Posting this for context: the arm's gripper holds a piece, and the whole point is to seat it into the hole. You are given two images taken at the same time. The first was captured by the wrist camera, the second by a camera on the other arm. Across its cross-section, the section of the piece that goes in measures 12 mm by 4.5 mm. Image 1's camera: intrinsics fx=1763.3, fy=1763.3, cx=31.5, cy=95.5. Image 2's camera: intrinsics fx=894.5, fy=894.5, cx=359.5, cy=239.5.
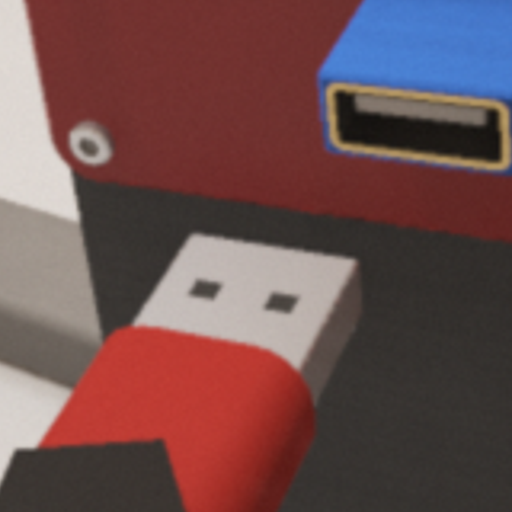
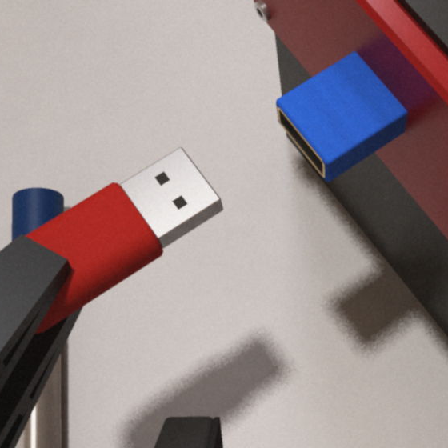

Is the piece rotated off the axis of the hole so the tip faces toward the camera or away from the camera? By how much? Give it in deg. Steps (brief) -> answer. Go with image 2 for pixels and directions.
If it were straight, the piece would be seen about 82° from end-on
It's seen about 82° from end-on
Its back end leans 82 - 82 = 0°
Answer: 0°
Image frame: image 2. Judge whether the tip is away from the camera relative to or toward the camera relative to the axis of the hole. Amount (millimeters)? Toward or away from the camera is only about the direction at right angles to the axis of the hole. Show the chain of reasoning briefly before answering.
Image 2: tip at (202, 178), hole at (301, 142)
Image 1: tip at (276, 271), hole at (416, 126)
Let g be the gap along the axis, d the offset away from image 2's camera, and s the offset downward in image 2
s ≈ -3.7 mm
In image 2 it looks 16.9 mm out along the axis: 0.97 g + 0.24 d = 16.9
In image 1 it looks 13.1 mm out along the axis: 0.61 g + 0.79 d = 13.1
Solving: g = 16.5 mm, d = 3.9 mm
Answer: Away, 3.9 mm
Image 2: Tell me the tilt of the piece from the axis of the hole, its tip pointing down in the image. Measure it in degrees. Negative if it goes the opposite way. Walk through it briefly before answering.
Tip at (202, 178)
20 mm back along its center line: (97, 244)
If it were straight, that would be at (97, 244)
The difference has a component of 0.4 px up in the image
At about 6.32 px/mm, that's 0.4 / 6.32 = 0.1 mm
Its back end leans asin(0.1 / 20) = 0° that way
Answer: 0
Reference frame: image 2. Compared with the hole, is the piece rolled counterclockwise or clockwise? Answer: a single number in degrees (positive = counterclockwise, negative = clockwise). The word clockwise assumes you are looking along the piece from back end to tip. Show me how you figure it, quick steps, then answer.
Across its tip, its midline runs from (183, 151) to (222, 204)
Matched to the hole, that would run from (183, 151) to (222, 204)
So it's rolled about 0°
Answer: 0
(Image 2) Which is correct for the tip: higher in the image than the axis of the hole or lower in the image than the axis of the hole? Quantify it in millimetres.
Higher, 3.7 mm
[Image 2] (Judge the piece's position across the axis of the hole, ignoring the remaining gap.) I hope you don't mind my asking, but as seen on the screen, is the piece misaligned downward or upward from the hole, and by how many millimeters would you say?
Upward, 3.7 mm
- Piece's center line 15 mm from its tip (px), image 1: (192, 416)
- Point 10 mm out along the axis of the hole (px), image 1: (375, 205)
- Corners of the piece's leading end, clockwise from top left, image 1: (191, 231), (359, 258), (364, 311), (198, 283)
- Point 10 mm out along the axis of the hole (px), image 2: (251, 174)
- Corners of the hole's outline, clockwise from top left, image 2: (279, 108), (322, 162), (323, 175), (280, 123)
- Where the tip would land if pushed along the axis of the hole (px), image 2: (284, 126)
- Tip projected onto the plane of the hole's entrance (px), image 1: (353, 137)
